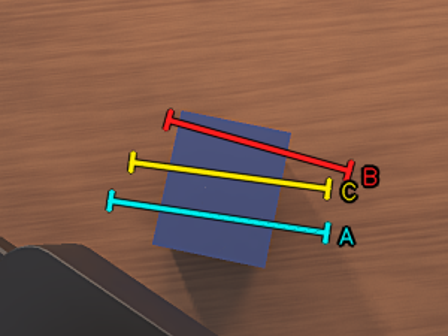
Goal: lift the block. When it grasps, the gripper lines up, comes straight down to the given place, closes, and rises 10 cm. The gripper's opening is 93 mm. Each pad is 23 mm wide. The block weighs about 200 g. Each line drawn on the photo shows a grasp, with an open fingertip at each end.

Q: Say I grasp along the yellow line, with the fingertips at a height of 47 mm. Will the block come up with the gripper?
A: Yes
